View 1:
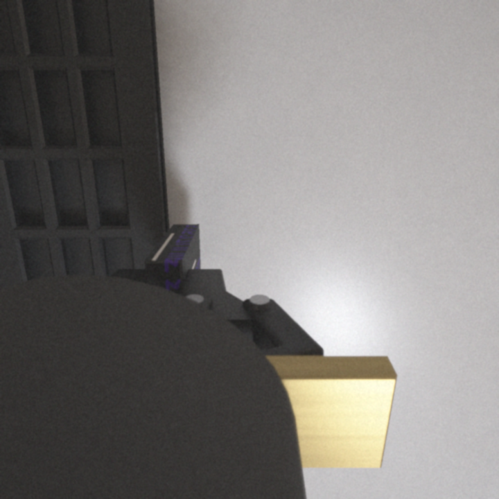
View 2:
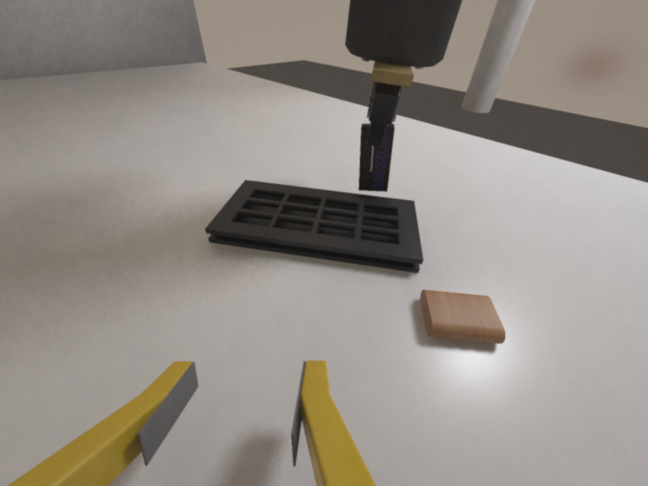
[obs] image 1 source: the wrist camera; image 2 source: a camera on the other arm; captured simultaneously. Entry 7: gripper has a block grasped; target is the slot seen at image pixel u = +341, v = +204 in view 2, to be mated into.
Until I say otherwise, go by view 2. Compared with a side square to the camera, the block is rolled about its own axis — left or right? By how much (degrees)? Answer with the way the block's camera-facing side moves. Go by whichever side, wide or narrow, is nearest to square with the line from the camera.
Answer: 0°

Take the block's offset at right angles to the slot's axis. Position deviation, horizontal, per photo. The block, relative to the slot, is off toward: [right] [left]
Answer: Right

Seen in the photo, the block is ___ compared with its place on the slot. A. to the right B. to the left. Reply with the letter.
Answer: A

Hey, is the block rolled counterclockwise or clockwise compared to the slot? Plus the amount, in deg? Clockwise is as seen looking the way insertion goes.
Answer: 0°

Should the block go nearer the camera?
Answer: Yes

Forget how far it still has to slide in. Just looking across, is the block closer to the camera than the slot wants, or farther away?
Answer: farther away

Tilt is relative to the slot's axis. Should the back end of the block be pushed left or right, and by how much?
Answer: Right, 5°

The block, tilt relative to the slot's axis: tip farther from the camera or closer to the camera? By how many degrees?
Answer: 1° closer
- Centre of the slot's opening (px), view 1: (109,194)
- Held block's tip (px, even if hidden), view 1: (187,253)
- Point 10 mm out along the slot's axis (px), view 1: (100,200)
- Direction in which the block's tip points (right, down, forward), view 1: [-0.03, -0.25, 0.97]
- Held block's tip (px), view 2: (372,188)
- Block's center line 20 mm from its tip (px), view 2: (374,166)
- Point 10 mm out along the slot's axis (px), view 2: (342,193)
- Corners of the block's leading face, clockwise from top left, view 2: (360,185), (386,186), (386,191), (359,190)
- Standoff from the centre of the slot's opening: 1.2 mm
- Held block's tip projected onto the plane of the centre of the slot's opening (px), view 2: (372,190)
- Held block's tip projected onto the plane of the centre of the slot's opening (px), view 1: (188,252)
